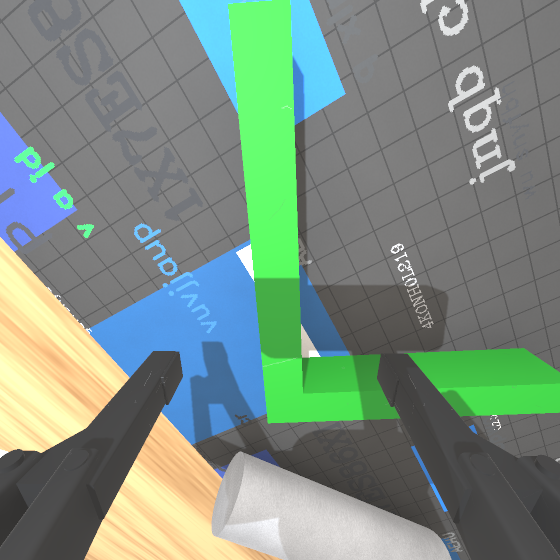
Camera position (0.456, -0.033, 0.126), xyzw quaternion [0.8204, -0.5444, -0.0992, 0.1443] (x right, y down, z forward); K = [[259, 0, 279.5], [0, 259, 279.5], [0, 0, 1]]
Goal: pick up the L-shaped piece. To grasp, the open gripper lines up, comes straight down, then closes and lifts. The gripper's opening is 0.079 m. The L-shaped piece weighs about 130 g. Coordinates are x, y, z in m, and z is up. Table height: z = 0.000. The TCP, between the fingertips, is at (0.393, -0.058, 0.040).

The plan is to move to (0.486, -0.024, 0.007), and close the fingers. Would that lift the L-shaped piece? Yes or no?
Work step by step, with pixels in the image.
Open fingertips: (190, 98) and (394, 99)
Their height above the table: 0.007 m
Way in: clear.
The fingers overlap it by 0.020 m from their tips.
Width at the pads: 0.017 m
Once gripped, the pads press on it head-on.
Weight: about 130 g
Center of mass: (346, 319), 0.100 m horizontally from the middle of where it's gripped
The pads can hold that.
Answer: Yes
